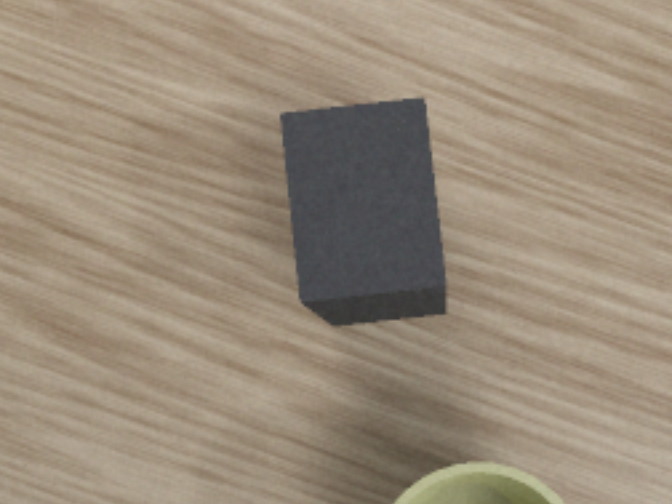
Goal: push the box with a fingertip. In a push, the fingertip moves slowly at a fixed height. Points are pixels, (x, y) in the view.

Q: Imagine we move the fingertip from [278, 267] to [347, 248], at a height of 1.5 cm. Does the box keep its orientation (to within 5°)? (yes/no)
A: yes
